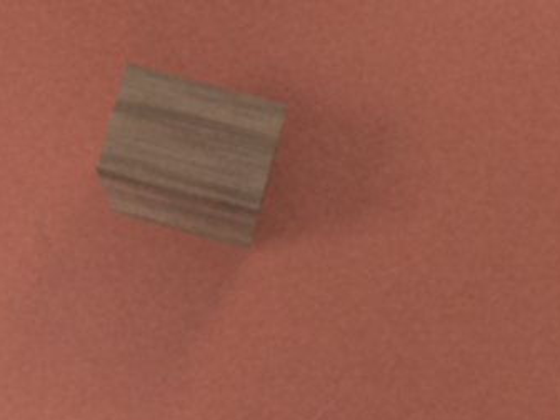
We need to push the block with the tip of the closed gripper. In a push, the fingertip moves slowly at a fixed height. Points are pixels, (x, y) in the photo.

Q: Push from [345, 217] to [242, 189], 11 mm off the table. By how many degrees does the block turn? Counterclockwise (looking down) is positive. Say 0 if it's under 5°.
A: 0
